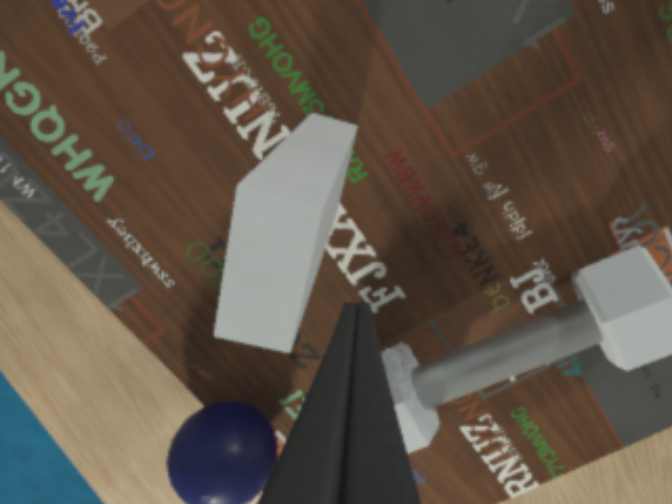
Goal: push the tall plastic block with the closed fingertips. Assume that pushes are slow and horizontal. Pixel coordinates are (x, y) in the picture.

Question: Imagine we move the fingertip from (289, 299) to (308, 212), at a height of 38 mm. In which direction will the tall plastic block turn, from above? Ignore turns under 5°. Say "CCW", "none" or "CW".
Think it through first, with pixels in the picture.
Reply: In the picture, it goes mostly up.
The center of mass is at (303, 205). Projected to the push's height, it's at (313, 186).
The push's line passes through the center of mass.
Pushing up, through the center of mass, slides it with almost no turn.
Answer: none
